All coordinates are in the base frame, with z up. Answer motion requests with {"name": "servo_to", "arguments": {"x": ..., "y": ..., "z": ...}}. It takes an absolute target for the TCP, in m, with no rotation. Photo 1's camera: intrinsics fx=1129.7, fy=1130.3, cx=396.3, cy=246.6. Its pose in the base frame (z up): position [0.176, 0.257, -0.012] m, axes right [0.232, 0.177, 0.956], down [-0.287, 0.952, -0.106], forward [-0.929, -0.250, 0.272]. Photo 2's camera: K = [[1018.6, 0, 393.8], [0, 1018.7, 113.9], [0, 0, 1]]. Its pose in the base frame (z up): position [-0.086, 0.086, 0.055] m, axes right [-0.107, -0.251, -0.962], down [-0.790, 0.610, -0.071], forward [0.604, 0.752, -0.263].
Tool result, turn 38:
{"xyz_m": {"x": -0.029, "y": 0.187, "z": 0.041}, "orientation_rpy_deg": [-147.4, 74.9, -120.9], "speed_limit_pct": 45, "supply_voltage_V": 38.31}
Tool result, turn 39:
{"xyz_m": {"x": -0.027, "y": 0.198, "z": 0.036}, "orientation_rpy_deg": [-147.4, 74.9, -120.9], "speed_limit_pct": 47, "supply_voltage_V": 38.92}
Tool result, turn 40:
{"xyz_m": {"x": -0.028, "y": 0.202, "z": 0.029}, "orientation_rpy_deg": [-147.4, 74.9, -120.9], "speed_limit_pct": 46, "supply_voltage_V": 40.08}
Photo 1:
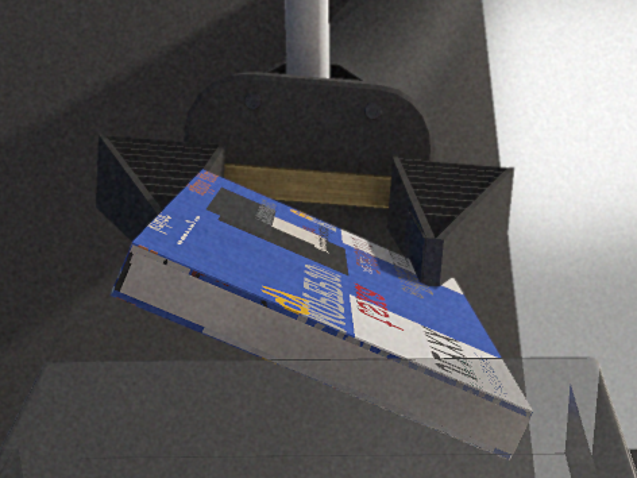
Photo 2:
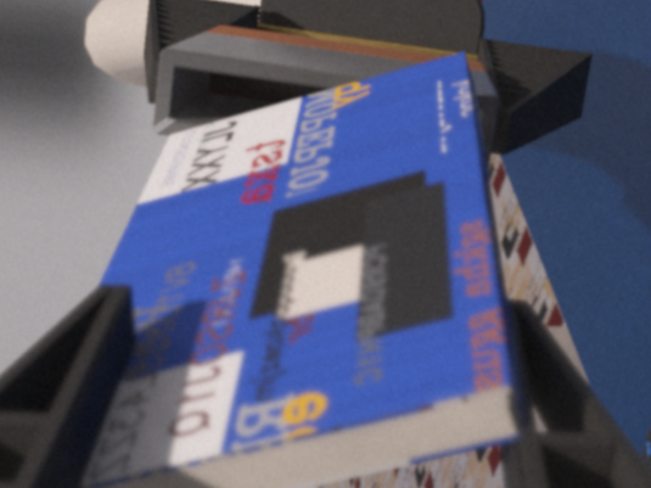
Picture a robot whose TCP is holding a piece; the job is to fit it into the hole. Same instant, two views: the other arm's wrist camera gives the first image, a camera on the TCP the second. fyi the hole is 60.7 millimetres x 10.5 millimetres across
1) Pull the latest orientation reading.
[-147.4, 74.9, -120.9]
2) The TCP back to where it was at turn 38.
{"name": "servo_to", "arguments": {"x": -0.029, "y": 0.187, "z": 0.041}}
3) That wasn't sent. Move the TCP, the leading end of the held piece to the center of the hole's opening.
{"name": "servo_to", "arguments": {"x": -0.022, "y": 0.211, "z": 0.026}}
